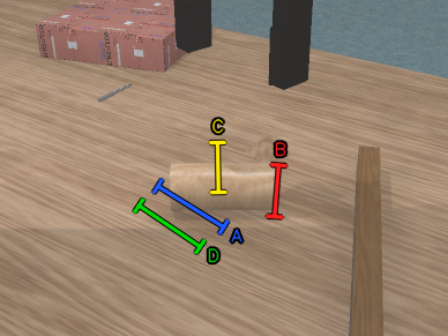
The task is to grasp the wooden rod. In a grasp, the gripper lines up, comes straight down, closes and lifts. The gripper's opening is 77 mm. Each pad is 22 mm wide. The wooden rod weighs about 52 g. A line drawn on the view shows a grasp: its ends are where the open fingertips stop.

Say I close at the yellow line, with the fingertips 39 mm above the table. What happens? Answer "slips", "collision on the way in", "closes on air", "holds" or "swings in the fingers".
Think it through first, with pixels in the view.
Open fingertips: [217, 142] and [218, 192]
Way in: clear.
Between the pads: nothing. They close 2 mm short of it.
Answer: closes on air
